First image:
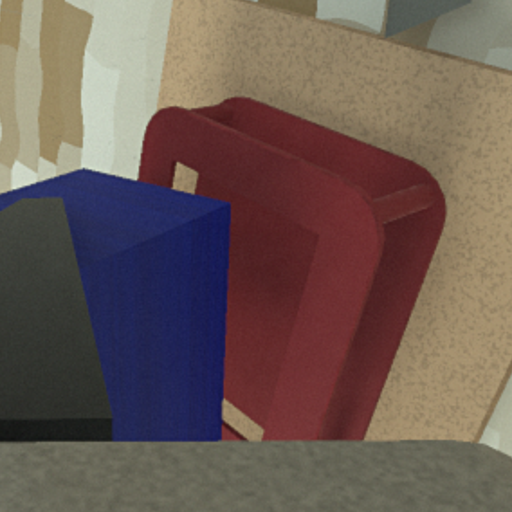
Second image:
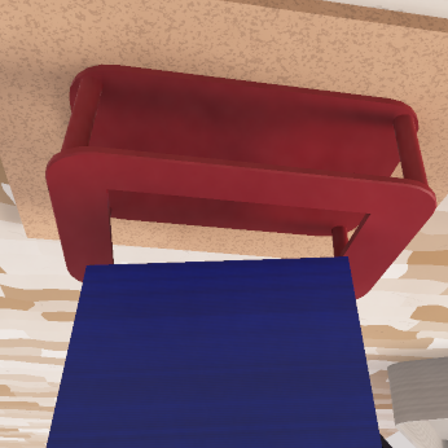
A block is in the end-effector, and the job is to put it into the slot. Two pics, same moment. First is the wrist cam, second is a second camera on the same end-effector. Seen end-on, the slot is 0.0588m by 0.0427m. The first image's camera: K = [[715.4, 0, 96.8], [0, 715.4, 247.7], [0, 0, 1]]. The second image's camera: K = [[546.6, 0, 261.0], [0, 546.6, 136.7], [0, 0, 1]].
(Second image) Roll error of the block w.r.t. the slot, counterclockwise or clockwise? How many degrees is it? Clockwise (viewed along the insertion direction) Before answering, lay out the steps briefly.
Across its leading end, its midline runs from (105, 311) to (339, 303)
Matched to the slot, that would run from (103, 301) to (335, 313)
So it's rolled about 10° counterclockwise
Answer: counterclockwise, 10°
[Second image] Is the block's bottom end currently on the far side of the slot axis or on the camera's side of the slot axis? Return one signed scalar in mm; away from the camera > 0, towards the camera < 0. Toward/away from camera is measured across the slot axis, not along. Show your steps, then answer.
The second image: leading end at (223, 307), slot at (230, 246)
The first image: leading end at (151, 301), slot at (214, 306)
Let g be the gap along the axis, d the offset away from the second image's camera, and s the offset to the right in the second image
s ≈ -1.2 mm
In the second image it looks 15.0 mm out along the axis: 0.89 g + 0.46 d = 15.0
In the first image it looks -6.4 mm across the axis (down is positive): -0.63 d + 0.77 s = -6.4
Solving: g = 12.4 mm, d = 8.7 mm
Answer: +8.7
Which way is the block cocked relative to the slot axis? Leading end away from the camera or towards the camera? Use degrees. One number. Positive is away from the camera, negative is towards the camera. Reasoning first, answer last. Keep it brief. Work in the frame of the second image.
Leading end at (223, 307)
30 mm back along its center line: (221, 439)
If it were straight, that would be at (216, 444)
The difference has a component of 3.4 px towards the camera
At about 0.87 px/mm, that's 3.4 / 0.87 = 3.9 mm
Its rear end leans asin(3.9 / 30) = 7° that way, so its leading end points away from the camera
Answer: +7
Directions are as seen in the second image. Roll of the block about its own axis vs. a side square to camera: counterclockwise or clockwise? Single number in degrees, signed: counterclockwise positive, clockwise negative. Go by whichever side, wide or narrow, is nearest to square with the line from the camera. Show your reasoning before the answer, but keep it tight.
Across its leading end, its midline runs from (105, 311) to (339, 303)
Square to the camera, that would run from (104, 308) to (338, 306)
So it's rolled about 3° counterclockwise
Answer: +3
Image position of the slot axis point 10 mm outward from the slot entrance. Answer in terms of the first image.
(184, 318)
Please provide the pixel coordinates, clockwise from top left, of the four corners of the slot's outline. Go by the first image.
(172, 159), (319, 235), (257, 453), (139, 357)
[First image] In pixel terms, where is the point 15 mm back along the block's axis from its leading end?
(108, 324)
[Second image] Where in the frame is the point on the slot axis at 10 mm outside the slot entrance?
(228, 284)
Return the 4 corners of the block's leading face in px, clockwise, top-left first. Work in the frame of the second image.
(86, 264), (348, 256), (331, 341), (121, 349)
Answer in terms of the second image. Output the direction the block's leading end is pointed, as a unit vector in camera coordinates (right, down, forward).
[-0.04, -0.70, 0.72]
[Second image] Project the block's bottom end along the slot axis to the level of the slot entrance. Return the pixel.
(225, 261)
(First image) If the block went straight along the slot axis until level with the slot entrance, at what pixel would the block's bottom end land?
(189, 288)
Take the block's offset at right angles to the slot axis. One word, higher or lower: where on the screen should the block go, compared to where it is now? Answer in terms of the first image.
lower
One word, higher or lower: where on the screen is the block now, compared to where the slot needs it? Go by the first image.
higher
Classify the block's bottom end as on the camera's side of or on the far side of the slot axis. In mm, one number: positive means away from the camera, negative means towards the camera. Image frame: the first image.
+6.1
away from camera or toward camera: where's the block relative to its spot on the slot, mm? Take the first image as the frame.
away from camera, 6.1 mm
